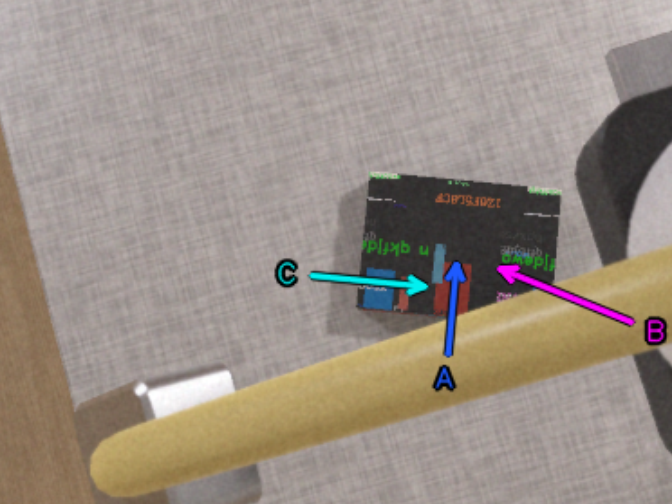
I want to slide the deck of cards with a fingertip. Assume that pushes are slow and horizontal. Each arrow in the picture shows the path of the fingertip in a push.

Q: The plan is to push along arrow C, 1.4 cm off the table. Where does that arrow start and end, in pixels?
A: From [312, 275] to [424, 286]

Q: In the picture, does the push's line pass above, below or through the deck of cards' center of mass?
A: Below it

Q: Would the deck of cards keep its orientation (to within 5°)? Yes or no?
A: No
